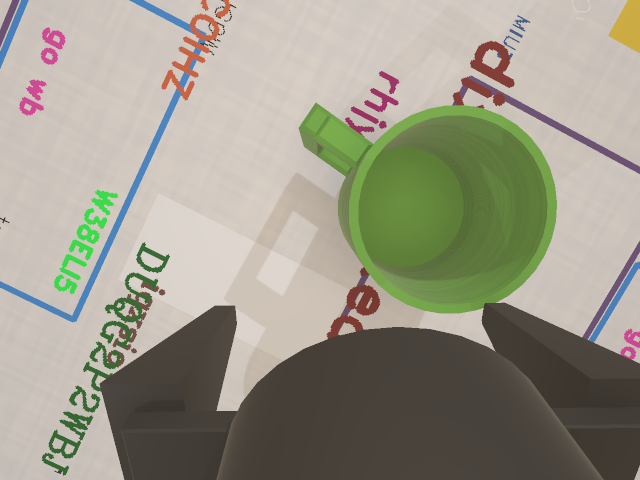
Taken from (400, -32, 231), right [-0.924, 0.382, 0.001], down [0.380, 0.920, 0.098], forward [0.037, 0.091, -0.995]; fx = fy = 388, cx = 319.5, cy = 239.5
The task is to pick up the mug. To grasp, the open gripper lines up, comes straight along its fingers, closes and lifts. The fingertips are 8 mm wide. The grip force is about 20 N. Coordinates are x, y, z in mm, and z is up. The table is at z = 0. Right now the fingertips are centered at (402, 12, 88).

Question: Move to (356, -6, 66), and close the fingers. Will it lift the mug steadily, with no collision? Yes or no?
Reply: Yes

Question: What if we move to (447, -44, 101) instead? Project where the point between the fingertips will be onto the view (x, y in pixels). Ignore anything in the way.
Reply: (178, 223)

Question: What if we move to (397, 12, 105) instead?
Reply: (377, 322)

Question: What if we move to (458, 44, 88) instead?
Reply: (256, 439)

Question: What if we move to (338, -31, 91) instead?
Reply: (485, 138)

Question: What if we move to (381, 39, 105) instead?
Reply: (451, 376)

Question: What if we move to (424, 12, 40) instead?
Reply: (310, 302)

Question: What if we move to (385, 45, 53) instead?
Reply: (412, 341)

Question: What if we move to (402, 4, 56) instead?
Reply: (346, 278)
